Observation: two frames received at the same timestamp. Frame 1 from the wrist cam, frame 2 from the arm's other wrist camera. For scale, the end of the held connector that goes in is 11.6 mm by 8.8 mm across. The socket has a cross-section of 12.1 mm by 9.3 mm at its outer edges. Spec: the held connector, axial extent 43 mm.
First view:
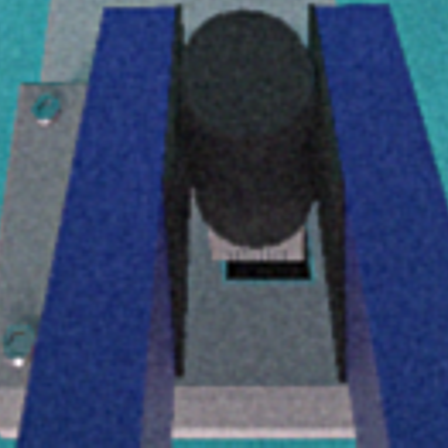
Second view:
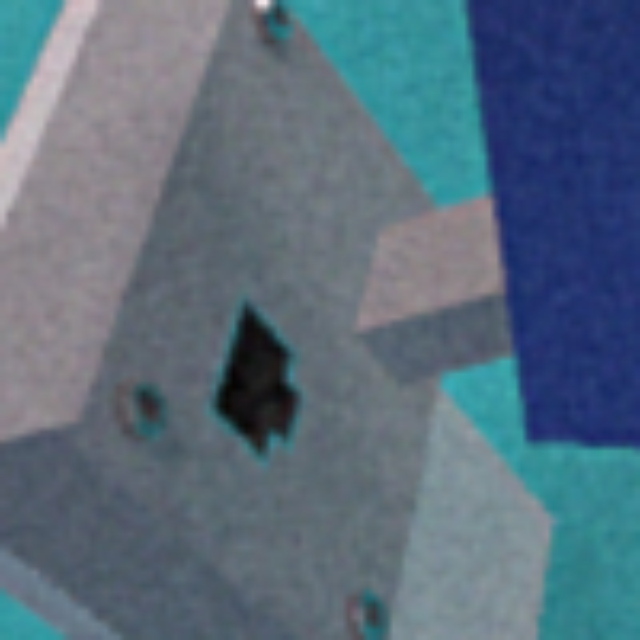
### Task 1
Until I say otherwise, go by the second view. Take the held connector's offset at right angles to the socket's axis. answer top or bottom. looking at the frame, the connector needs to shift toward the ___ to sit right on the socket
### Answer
bottom
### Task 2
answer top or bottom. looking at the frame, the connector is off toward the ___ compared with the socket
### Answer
top
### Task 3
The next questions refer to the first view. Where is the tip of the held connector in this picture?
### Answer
[256, 231]
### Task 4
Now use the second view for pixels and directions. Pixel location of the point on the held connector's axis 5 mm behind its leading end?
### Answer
[441, 292]
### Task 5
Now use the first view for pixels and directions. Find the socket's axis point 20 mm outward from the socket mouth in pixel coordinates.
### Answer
[264, 193]
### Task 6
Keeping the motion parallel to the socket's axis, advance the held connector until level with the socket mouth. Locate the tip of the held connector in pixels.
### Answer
[258, 271]
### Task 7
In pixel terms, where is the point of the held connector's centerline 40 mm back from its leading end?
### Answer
[246, 82]
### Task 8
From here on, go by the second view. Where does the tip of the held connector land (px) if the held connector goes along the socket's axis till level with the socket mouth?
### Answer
[239, 348]
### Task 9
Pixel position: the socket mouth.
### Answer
[254, 379]
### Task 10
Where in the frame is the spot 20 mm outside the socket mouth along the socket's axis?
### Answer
[456, 325]
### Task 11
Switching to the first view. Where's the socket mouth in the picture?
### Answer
[266, 251]
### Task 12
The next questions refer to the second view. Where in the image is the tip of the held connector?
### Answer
[388, 307]
